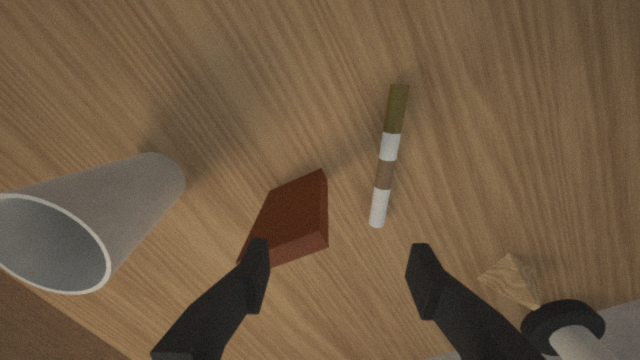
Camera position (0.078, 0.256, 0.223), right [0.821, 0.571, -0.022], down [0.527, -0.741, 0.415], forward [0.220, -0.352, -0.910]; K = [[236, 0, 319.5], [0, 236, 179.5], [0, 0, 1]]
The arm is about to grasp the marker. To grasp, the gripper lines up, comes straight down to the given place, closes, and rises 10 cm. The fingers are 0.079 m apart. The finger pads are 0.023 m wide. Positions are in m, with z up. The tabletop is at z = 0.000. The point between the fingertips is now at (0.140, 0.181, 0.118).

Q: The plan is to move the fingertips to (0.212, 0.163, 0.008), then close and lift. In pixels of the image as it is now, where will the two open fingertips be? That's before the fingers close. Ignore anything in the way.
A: (340, 224) and (413, 226)

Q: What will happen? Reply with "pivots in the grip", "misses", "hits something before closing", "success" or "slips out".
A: success

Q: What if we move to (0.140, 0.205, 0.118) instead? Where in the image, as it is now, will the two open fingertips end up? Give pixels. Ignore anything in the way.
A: (290, 227) and (438, 231)

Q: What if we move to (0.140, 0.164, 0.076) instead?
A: (270, 231) and (375, 234)

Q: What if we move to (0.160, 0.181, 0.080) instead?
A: (304, 231) and (411, 235)

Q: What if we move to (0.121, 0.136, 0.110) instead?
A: (212, 276) and (332, 280)
